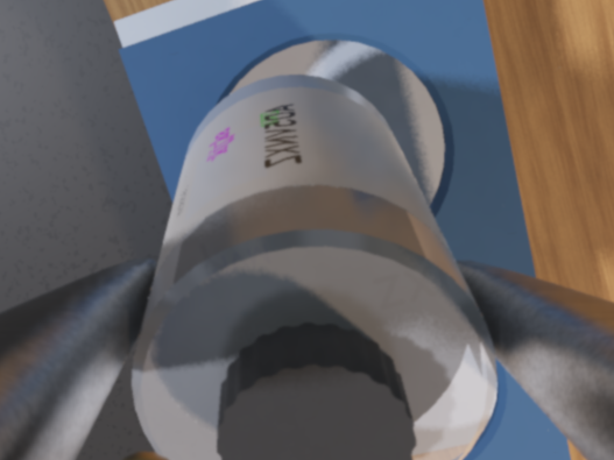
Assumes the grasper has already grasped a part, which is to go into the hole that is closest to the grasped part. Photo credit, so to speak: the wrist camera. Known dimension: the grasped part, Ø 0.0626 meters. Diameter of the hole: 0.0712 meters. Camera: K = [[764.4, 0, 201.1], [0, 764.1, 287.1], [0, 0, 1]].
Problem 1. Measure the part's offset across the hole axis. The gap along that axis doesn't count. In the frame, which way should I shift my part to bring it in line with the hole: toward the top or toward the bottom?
top

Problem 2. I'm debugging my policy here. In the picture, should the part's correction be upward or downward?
Upward

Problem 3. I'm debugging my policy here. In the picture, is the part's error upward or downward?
Downward

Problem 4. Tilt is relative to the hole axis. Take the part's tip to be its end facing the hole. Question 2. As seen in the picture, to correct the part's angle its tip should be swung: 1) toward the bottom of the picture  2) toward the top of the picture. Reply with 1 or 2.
1

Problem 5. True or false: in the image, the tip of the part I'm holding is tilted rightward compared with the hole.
False

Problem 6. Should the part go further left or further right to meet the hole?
right
